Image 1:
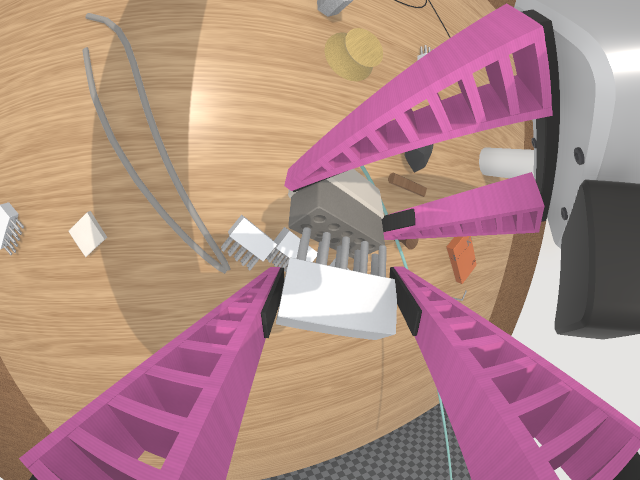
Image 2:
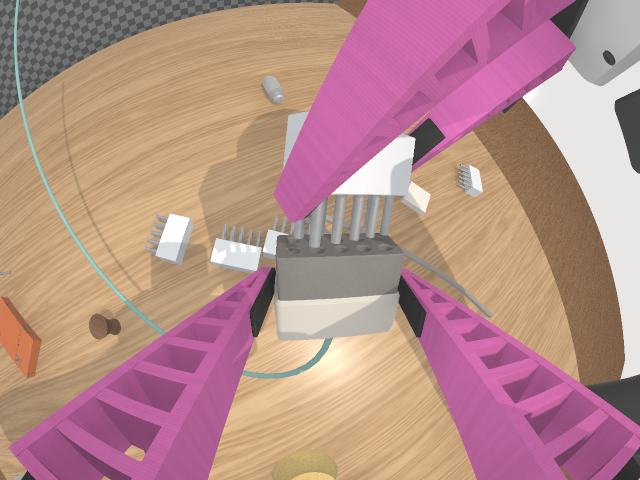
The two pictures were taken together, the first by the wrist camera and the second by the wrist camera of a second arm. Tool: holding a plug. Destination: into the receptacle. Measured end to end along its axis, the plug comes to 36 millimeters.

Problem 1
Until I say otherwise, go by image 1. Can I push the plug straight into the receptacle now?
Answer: Not yet. Swing the plug's back end 7.1° right, pivoting on its leading end. Twist it 30.7° clockwise, as seen from its back end. Move the plug 1 mm left and 3 mm farther from the camera. Then slide it straight in.
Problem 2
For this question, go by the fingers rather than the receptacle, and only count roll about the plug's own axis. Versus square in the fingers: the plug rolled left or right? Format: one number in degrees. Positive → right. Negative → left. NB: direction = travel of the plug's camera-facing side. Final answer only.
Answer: 13.3
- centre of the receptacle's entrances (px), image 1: (340, 238)
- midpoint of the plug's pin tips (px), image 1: (343, 243)
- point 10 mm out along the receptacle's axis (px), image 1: (341, 258)
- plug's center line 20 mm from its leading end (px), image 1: (338, 288)
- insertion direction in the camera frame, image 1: [0.01, -0.86, 0.51]
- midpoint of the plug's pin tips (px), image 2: (345, 235)
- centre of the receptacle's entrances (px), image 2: (338, 243)
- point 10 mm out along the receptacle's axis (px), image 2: (340, 216)
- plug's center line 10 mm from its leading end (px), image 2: (349, 206)
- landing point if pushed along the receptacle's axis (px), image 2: (344, 247)
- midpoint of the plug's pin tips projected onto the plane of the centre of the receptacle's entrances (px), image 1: (342, 234)
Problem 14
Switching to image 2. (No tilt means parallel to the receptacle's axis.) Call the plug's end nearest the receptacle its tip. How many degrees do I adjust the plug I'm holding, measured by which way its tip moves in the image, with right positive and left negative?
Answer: 3.6°
